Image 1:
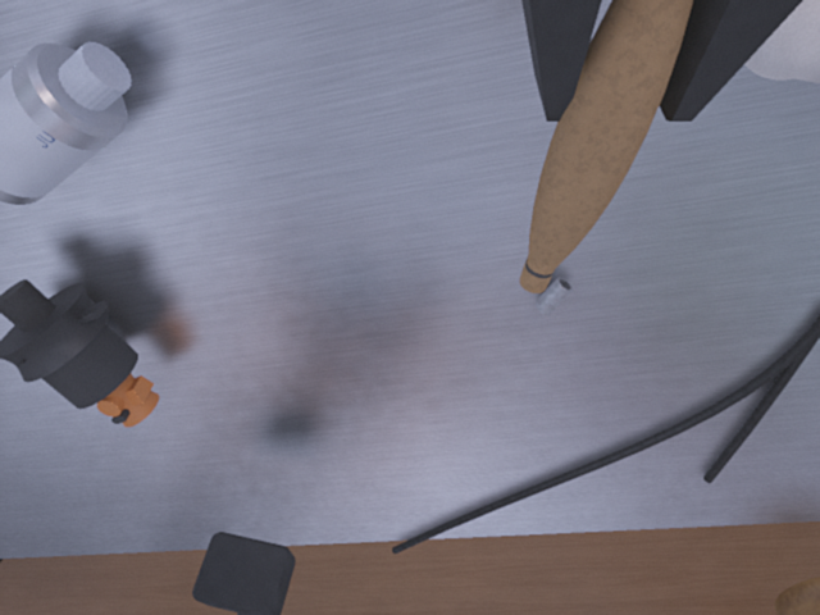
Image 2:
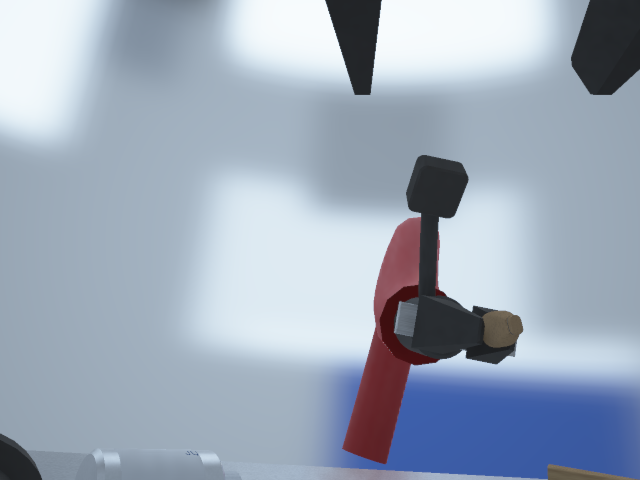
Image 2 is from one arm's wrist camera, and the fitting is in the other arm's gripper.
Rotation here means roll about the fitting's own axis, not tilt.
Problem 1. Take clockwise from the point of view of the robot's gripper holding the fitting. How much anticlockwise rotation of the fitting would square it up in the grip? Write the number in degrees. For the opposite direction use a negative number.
+19
